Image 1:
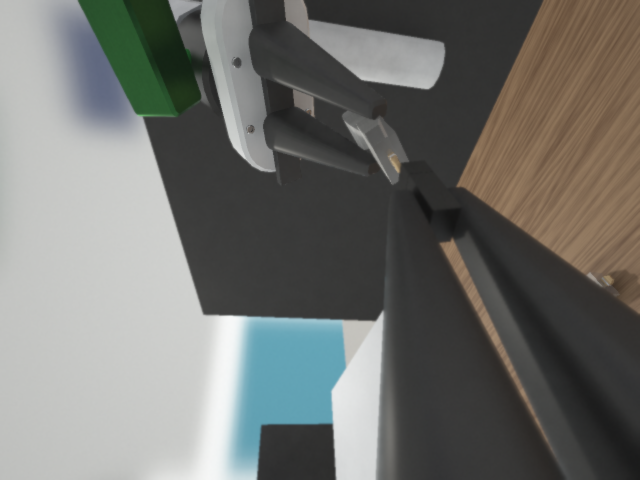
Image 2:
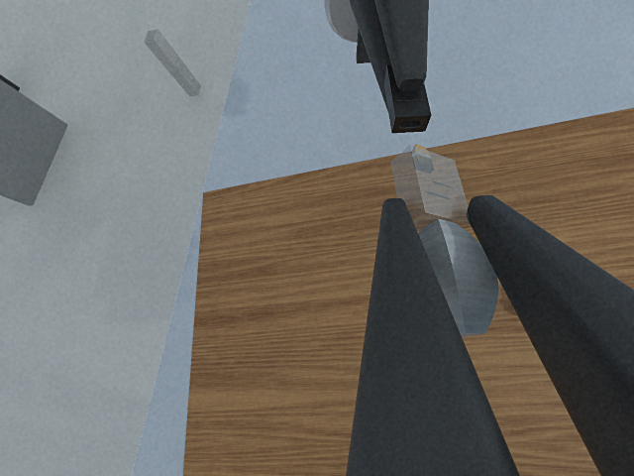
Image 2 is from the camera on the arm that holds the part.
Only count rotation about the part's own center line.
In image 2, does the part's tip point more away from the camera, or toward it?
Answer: away
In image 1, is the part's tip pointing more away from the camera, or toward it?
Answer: toward
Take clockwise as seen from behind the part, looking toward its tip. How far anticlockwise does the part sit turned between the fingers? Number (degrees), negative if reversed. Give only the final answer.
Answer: -29
